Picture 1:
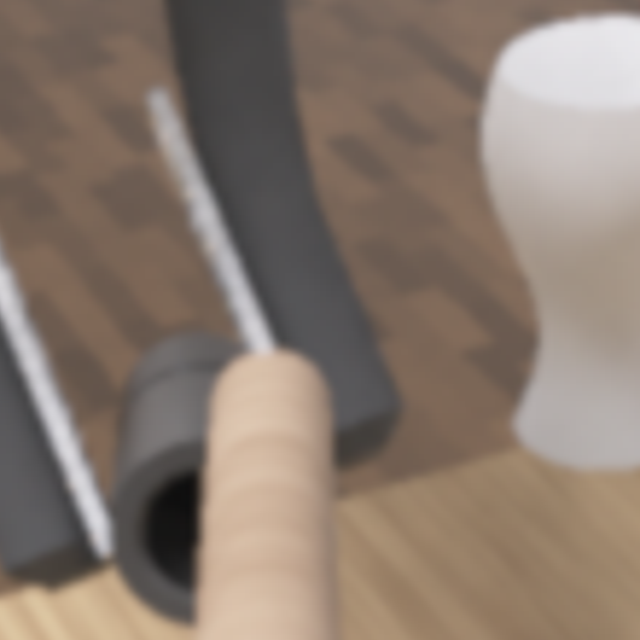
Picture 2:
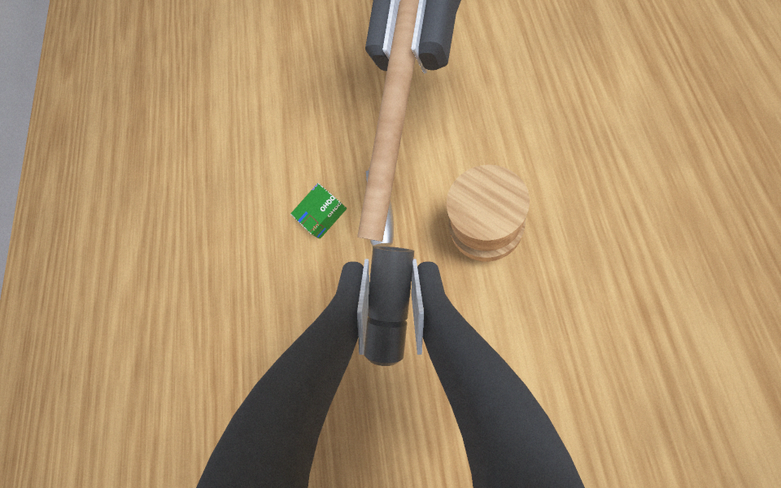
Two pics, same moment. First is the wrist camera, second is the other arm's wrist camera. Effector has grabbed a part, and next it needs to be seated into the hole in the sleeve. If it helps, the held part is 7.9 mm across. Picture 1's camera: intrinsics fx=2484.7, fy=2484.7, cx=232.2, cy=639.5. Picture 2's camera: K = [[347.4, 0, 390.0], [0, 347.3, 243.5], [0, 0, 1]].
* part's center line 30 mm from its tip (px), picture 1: (269, 590)
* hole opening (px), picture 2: (393, 248)

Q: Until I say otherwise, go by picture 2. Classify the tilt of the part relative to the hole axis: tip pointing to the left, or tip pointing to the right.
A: left
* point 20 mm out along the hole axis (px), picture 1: (211, 625)
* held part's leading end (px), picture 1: (271, 407)
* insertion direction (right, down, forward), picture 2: [-0.09, 0.99, 0.08]
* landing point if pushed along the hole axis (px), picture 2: (369, 248)

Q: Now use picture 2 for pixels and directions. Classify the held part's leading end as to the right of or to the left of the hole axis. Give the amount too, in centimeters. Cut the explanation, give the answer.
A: left, 0.8 cm

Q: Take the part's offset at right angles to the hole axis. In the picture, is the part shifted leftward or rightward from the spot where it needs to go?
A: It's shifted leftward.
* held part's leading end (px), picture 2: (369, 239)
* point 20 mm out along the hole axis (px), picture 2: (399, 187)

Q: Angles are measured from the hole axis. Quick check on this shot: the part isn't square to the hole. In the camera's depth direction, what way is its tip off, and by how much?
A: Toward the camera, 5.4°
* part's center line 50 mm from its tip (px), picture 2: (398, 79)
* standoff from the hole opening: 0.3 cm
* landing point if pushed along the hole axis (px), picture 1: (269, 397)

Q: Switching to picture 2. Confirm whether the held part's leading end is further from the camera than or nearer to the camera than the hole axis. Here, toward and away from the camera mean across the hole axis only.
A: nearer

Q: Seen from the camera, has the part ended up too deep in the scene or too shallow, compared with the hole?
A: Too shallow
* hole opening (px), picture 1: (207, 535)

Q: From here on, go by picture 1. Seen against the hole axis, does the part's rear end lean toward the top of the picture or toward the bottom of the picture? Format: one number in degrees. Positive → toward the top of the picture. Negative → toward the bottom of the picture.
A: -6.8
